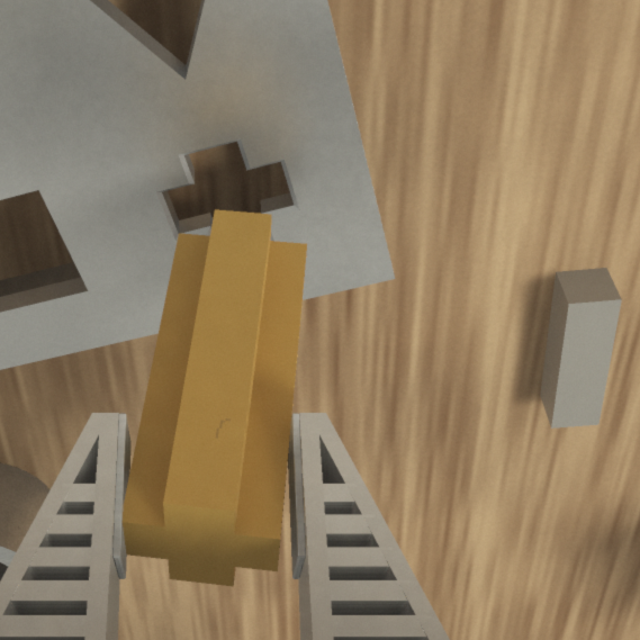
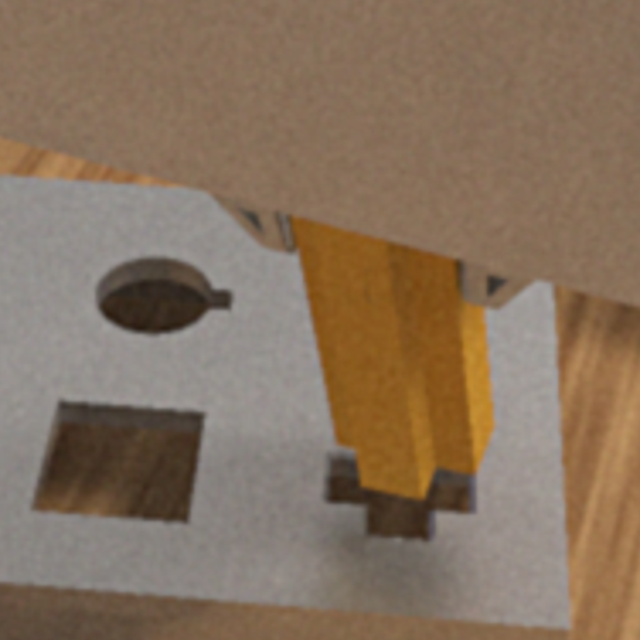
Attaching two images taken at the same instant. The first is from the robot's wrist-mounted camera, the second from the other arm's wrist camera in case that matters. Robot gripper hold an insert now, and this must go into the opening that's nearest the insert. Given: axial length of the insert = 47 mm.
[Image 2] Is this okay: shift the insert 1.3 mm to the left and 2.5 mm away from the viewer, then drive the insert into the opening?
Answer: Not yet. Swing the insert's back end 9° to the right and 7° away from the viewer, pivoting on its tip. Turn it 17° anticlockwise, as seen from its back end. Then make that move, and slide it straight in.
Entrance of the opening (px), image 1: x=228, y=201
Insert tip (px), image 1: x=242, y=257
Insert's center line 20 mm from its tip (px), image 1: x=226, y=366
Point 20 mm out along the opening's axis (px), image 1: x=230, y=283
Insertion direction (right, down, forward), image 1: [0.00, -0.65, 0.76]
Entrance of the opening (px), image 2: x=399, y=481
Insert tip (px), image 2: x=415, y=436
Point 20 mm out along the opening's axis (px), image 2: x=411, y=371
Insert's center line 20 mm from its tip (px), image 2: x=400, y=331
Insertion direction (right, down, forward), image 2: [-0.02, 0.72, 0.69]
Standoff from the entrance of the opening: 11.4 mm
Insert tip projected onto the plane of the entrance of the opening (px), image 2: x=408, y=497
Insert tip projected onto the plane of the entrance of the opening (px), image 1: x=240, y=212
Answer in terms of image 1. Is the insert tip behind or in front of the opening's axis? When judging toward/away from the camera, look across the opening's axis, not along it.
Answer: Behind
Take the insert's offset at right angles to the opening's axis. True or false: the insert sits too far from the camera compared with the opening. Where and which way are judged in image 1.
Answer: True
